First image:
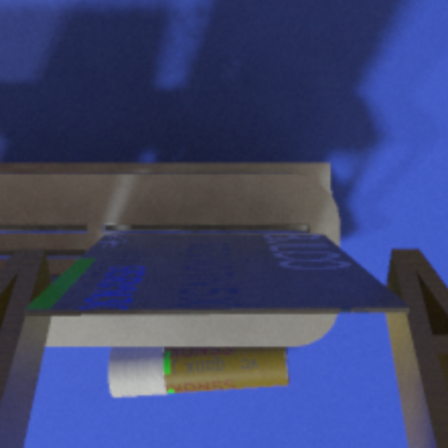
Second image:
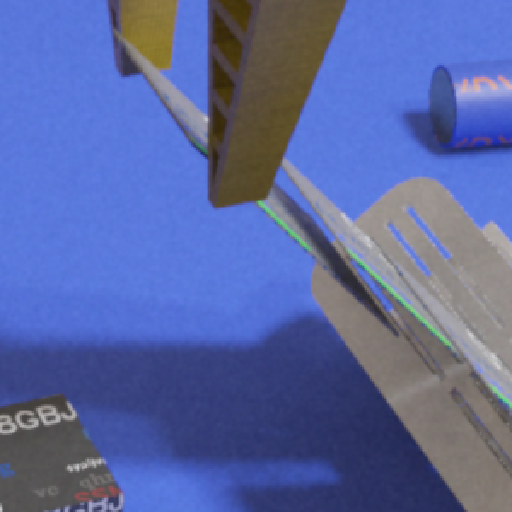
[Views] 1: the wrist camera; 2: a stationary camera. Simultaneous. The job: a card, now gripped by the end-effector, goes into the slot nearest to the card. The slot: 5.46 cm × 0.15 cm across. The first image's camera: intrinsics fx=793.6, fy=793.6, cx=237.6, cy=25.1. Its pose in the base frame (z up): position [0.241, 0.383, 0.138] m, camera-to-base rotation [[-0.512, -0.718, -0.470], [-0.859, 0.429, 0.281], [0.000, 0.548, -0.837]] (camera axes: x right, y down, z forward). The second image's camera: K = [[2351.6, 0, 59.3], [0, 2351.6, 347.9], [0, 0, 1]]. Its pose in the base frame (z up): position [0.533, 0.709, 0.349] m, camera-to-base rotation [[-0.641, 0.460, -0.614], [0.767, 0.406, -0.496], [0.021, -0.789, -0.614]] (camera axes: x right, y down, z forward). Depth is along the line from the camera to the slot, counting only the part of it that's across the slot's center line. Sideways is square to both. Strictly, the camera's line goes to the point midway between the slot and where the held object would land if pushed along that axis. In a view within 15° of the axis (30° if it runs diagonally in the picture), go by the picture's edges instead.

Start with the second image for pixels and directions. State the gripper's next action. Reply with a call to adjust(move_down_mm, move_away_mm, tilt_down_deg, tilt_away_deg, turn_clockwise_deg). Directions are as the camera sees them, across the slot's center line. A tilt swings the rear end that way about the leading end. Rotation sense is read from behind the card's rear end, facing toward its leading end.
adjust(0.4, -2.8, 0, -2, 0)
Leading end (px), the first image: (214,235)
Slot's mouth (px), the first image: (206,228)
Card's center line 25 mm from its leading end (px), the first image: (215,250)
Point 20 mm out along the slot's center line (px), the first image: (202,237)
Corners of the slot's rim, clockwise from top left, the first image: (107,225), (304,225), (304,231), (107,231)
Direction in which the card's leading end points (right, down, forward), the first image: [-0.04, 0.14, 0.99]
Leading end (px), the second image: (354,276)
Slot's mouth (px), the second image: (394,315)
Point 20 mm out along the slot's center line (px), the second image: (353,277)
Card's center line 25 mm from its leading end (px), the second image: (299,224)
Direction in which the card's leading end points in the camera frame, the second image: [0.62, 0.49, 0.61]
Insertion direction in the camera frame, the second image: [0.61, 0.47, 0.64]
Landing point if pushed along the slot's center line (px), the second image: (389,309)
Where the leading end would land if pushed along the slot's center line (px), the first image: (216,228)
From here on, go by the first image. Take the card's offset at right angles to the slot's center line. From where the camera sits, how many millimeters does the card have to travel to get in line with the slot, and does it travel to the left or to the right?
3 mm, to the left
